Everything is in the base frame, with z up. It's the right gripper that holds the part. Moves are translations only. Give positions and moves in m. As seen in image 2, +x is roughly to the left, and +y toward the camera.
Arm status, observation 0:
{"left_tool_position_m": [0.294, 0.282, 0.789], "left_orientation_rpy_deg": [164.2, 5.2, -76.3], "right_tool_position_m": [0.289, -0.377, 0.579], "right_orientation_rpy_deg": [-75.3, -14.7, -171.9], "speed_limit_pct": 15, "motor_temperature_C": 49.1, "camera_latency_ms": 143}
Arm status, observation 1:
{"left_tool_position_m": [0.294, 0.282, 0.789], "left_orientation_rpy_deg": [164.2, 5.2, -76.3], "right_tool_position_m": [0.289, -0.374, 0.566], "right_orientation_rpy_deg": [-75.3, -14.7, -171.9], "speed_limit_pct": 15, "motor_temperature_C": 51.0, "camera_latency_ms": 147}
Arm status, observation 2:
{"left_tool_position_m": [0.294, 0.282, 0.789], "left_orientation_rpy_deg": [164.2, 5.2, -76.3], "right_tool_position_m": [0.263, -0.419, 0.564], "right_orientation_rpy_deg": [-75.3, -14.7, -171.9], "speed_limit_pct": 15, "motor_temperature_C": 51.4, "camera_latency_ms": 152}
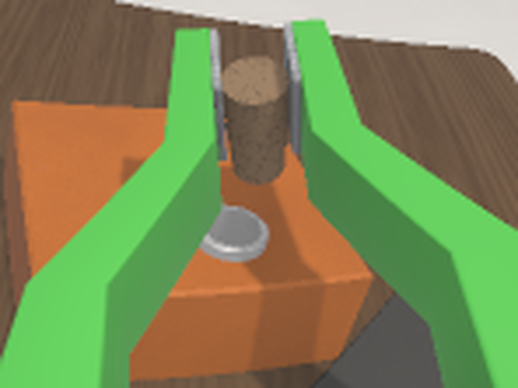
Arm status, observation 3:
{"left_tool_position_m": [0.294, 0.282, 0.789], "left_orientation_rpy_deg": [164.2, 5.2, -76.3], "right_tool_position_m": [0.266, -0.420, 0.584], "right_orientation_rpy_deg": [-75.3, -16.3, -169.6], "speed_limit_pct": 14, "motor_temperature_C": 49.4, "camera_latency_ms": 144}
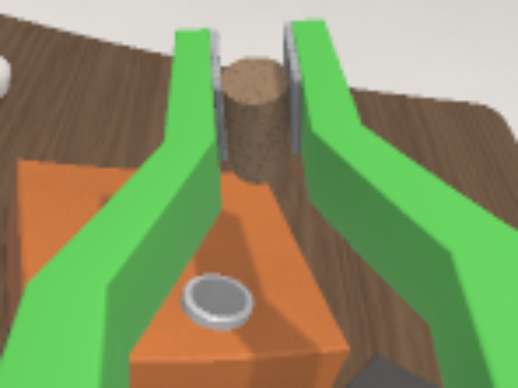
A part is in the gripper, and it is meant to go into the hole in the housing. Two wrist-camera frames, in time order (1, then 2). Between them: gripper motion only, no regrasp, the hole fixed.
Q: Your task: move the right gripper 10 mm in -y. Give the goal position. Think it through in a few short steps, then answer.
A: Now at [0.266, -0.420, 0.584]
Move by [0.000, -0.010, 0.000]
x: 0.266 + 0.000 = 0.266
y: -0.420 - 0.010 = -0.430
z: 0.584 + 0.000 = 0.584
So: [0.266, -0.430, 0.584]
